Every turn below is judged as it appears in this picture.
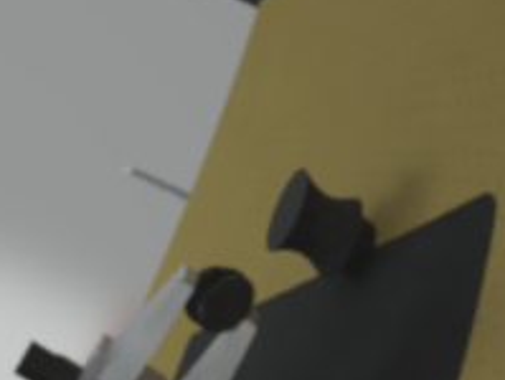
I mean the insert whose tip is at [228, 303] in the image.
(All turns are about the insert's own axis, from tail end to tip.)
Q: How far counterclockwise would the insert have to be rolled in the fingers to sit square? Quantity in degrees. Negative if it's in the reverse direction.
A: +20
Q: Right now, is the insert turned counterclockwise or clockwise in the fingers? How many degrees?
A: 20 degrees clockwise
